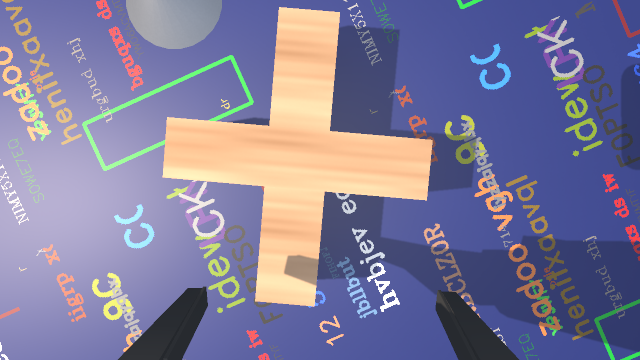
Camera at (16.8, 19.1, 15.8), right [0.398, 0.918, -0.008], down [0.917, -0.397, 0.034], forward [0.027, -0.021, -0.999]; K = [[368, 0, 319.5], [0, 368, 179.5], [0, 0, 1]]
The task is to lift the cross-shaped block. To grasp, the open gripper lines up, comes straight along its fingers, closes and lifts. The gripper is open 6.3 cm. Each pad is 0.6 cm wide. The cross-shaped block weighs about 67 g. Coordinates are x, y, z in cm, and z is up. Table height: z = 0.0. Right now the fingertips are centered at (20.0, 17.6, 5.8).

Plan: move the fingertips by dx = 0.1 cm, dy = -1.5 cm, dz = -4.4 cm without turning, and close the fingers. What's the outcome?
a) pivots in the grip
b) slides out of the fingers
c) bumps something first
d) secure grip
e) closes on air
d

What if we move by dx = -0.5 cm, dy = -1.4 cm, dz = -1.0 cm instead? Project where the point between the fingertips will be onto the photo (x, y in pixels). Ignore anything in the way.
(270, 289)

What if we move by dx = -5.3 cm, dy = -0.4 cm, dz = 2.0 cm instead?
(207, 116)

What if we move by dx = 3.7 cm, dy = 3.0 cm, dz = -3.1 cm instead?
(440, 328)

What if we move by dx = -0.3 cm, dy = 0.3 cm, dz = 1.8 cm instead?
(327, 309)

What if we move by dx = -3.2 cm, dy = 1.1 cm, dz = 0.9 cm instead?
(311, 174)
